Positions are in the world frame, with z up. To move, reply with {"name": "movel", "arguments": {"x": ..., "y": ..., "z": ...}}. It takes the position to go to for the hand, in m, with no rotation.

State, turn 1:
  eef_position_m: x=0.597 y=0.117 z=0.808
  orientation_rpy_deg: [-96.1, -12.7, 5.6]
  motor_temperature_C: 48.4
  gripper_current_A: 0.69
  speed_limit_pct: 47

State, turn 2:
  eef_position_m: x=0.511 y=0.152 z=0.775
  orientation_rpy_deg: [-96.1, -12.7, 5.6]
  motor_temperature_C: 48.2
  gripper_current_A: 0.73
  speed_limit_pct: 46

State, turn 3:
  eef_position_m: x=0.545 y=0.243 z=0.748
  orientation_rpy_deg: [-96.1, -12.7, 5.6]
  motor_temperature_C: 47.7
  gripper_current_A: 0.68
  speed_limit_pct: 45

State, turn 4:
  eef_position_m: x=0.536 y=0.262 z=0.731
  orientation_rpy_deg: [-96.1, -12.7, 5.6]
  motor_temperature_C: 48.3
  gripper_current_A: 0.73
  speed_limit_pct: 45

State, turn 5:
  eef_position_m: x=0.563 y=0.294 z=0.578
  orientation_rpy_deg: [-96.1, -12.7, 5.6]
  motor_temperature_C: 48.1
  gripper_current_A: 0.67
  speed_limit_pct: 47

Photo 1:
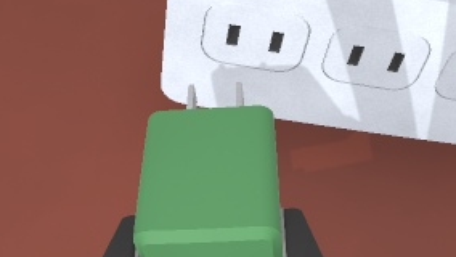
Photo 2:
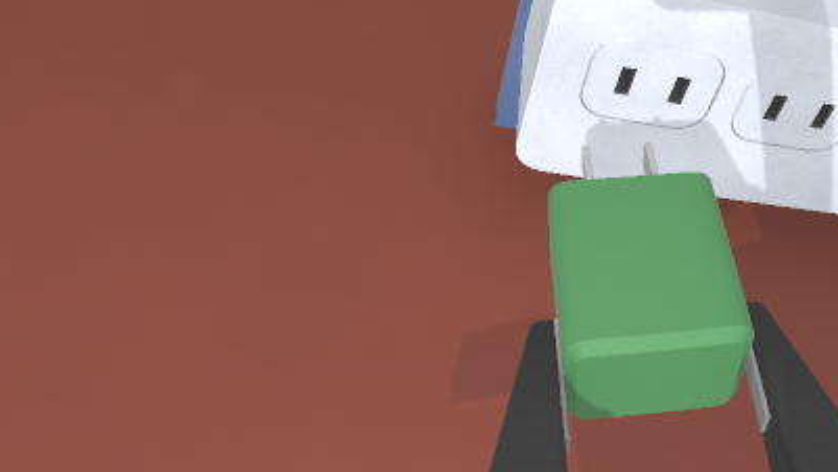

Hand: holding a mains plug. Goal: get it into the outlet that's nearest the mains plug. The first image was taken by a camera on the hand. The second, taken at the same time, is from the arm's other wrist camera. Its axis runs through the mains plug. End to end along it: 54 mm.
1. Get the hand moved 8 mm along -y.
{"name": "movel", "arguments": {"x": 0.563, "y": 0.286, "z": 0.578}}
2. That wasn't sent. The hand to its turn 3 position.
{"name": "movel", "arguments": {"x": 0.545, "y": 0.243, "z": 0.748}}
